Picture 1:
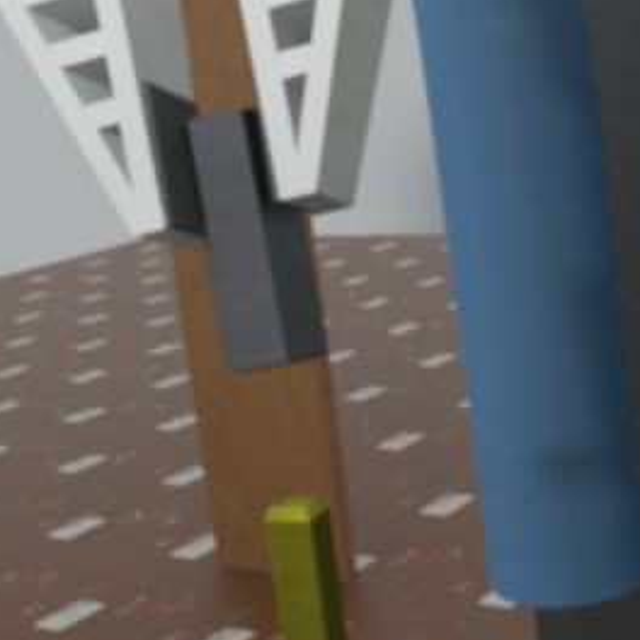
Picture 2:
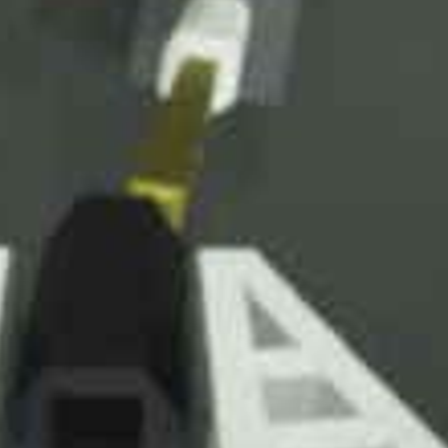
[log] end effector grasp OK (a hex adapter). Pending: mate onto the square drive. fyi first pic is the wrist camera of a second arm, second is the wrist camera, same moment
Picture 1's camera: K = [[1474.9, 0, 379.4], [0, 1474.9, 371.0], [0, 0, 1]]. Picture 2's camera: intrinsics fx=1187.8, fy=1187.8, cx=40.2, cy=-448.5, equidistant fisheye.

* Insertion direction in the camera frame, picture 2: [0.20, 0.21, 0.96]
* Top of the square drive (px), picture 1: (296, 502)
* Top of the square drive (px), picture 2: (150, 214)
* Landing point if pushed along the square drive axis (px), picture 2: (140, 185)
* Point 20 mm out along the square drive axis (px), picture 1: (275, 348)
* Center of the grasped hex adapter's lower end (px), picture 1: (277, 363)
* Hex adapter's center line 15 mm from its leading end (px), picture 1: (254, 239)
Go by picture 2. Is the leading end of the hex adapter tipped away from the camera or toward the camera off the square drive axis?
Toward
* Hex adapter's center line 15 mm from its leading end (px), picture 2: (106, 327)
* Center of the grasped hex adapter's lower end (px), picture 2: (115, 244)
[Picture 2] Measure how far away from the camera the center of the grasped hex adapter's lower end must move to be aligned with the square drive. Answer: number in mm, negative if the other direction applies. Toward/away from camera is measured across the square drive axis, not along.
3
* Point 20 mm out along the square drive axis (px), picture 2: (126, 282)
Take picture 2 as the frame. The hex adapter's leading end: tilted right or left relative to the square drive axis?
Left
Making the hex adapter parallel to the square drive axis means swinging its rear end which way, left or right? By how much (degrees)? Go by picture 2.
7.6° left
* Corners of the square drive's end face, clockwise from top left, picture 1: (269, 509), (287, 495), (323, 496), (306, 510)
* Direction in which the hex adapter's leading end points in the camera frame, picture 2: [0.10, 0.09, 0.99]
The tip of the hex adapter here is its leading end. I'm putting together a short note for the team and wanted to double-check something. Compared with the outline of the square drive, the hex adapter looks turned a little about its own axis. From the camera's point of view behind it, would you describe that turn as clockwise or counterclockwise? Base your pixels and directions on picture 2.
Counterclockwise
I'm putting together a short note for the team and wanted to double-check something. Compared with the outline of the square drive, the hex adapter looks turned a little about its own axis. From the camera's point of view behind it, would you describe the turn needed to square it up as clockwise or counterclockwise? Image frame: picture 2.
Clockwise
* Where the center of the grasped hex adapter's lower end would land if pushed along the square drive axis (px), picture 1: (297, 512)
